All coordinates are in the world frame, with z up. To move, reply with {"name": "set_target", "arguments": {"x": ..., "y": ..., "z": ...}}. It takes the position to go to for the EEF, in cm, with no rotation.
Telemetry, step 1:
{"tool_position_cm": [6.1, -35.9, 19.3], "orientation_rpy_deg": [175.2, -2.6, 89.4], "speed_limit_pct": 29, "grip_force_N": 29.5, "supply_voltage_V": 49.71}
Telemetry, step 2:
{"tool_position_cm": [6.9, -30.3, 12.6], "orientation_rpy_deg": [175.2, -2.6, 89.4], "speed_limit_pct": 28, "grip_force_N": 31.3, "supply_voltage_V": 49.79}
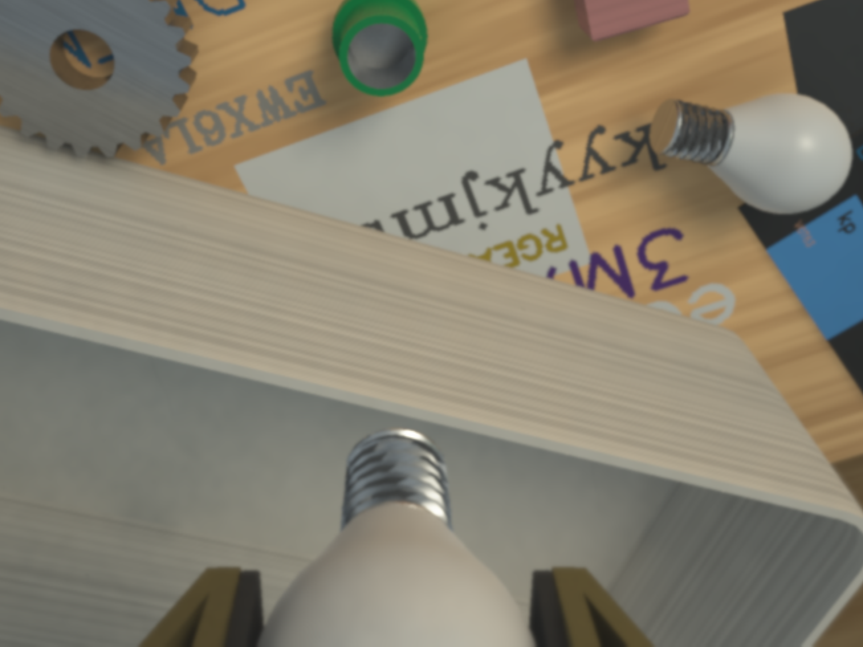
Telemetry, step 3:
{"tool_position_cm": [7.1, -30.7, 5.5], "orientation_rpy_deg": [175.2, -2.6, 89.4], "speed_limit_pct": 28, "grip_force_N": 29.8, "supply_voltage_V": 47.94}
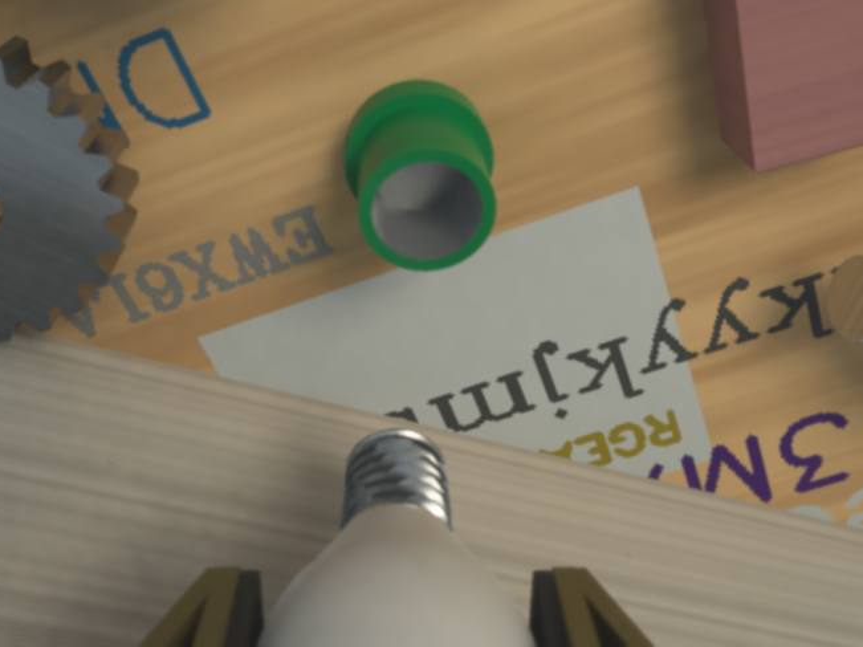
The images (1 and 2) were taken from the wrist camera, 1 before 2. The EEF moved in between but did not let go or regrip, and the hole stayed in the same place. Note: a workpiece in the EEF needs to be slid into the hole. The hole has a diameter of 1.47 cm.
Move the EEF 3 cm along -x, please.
{"name": "set_target", "arguments": {"x": 4.1, "y": -30.7, "z": 5.5}}
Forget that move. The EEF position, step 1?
[6.1, -35.9, 19.3]
